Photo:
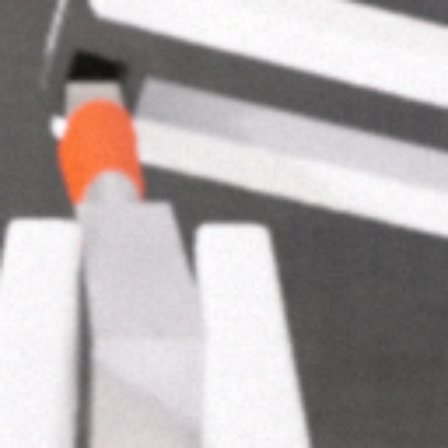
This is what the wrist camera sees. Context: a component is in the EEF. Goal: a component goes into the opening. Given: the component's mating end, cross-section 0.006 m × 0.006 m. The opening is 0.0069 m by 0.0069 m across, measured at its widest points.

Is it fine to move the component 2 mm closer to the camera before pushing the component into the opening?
Not yet. Swing the component's tail end 4.3° left and 6.0° farther from the camera, pivoting on its tip. Roll it 14.9° clockwise, as seen from its tail end. Then make that move, and slide it straight in.

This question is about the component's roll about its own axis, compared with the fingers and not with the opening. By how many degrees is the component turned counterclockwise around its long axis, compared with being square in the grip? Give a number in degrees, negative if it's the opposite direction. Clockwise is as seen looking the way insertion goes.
0.2

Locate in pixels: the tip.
(91, 108)

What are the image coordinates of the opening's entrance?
(95, 82)

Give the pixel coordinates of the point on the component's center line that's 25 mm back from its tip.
(103, 172)

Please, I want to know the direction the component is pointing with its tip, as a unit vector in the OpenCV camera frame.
[-0.06, -0.31, 0.95]

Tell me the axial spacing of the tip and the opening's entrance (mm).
4

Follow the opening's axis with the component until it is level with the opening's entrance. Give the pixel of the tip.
(92, 96)
